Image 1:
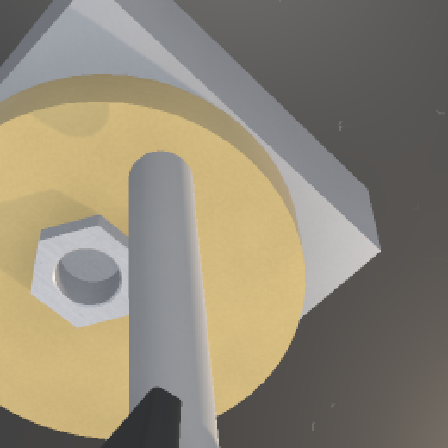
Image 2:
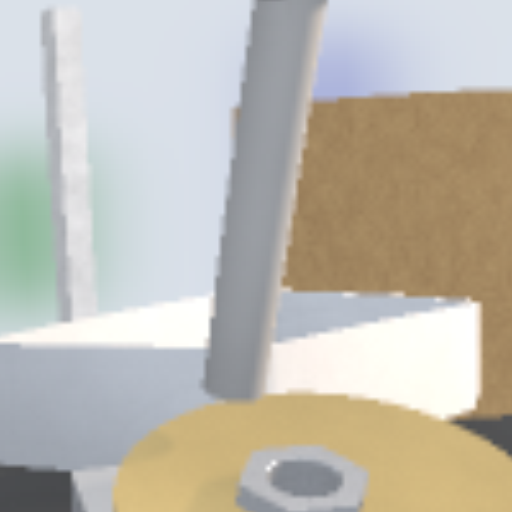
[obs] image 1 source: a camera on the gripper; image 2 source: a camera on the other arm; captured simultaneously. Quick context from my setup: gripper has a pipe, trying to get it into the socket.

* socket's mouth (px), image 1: (87, 278)
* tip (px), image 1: (160, 180)
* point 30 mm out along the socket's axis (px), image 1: (75, 357)
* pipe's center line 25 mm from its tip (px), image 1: (164, 246)
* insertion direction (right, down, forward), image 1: [-0.03, -0.62, 0.79]
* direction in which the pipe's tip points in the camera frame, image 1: [-0.08, -0.65, 0.76]
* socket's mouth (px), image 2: (304, 476)
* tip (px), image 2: (233, 388)
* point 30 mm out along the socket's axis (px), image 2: (320, 337)
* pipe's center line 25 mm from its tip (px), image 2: (249, 278)
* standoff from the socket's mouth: 4.4 mm
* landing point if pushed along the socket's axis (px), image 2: (232, 406)
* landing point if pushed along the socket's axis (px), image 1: (161, 171)
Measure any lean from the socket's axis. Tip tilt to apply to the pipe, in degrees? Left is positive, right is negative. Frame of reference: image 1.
-3°
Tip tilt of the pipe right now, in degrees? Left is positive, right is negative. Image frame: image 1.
+3°
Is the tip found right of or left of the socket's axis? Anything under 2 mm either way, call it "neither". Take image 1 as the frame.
right
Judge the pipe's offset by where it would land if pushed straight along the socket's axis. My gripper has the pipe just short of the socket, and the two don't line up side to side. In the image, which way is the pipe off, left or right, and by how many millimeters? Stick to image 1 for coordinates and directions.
Right, 12.8 mm
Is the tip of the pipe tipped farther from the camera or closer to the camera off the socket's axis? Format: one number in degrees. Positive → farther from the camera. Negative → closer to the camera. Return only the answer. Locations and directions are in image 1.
-2
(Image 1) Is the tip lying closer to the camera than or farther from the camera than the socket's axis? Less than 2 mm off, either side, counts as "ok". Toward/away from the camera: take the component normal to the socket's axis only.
closer
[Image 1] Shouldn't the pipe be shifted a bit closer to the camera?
No
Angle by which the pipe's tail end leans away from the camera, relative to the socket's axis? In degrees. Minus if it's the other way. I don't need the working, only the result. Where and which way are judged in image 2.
2
